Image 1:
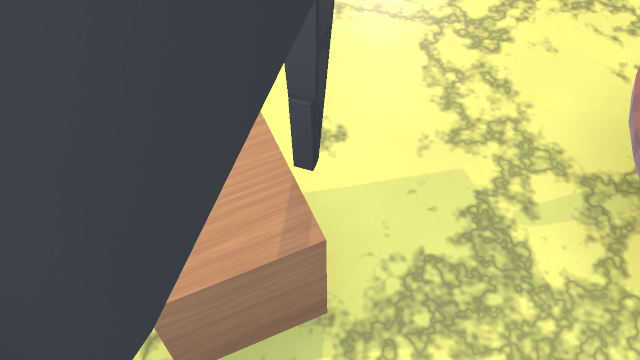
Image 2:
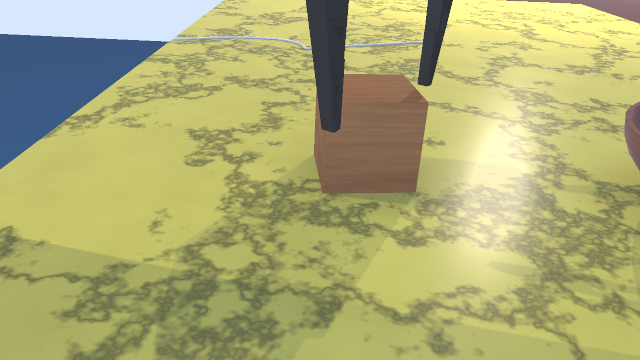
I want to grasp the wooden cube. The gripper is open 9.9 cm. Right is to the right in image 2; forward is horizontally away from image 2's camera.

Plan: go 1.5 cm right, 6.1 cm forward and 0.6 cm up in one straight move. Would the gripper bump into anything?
No.
